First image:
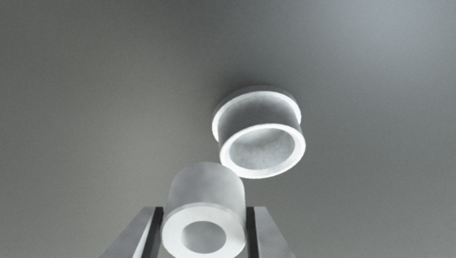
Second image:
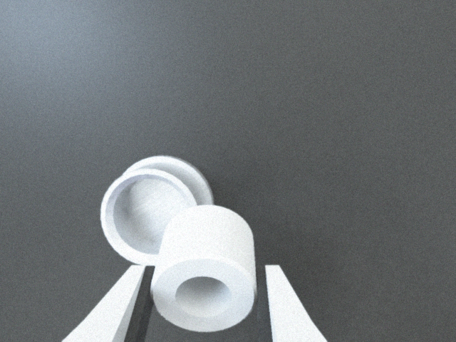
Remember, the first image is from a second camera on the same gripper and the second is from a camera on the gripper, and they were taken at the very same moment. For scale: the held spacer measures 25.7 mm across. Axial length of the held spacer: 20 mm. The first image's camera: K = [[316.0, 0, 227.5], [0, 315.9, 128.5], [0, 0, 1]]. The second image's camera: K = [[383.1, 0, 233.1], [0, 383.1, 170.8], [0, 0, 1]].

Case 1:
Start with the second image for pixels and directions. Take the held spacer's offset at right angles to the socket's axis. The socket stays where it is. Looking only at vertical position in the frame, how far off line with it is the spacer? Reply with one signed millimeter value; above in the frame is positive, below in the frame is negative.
-1.6 mm
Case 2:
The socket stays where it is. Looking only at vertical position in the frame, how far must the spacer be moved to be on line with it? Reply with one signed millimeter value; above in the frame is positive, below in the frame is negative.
+1.6 mm
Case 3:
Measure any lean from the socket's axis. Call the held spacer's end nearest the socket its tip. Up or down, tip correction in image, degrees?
Down 19°
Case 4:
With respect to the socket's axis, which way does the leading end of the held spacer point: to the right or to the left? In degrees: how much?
left, 5 degrees
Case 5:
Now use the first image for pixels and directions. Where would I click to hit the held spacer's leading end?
(207, 192)
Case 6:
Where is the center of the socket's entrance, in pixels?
(262, 154)
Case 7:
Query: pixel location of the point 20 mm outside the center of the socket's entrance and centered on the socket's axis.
(272, 199)
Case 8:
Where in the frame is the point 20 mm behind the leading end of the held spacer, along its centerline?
(203, 236)
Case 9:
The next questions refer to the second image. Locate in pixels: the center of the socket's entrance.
(149, 219)
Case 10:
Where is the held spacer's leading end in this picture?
(208, 242)
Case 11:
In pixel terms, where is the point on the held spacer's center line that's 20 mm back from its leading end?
(203, 295)
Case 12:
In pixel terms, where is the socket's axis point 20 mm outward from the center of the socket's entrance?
(127, 239)
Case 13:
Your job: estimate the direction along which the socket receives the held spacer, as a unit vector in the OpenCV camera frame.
[0.09, -0.16, 0.98]
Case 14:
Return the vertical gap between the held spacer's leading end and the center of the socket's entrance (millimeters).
16.1 mm
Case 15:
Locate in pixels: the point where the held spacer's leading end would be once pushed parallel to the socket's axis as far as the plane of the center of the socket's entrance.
(216, 225)
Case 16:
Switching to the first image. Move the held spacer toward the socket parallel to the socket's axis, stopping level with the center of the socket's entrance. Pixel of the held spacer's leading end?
(205, 156)
